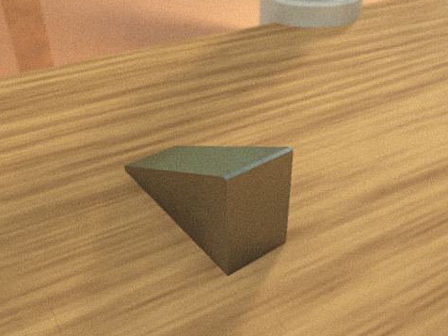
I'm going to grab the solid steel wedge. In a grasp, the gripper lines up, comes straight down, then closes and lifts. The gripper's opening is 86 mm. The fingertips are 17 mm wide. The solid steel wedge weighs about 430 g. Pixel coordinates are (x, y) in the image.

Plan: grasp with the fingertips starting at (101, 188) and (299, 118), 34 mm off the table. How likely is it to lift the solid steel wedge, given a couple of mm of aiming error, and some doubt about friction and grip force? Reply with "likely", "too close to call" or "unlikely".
too close to call
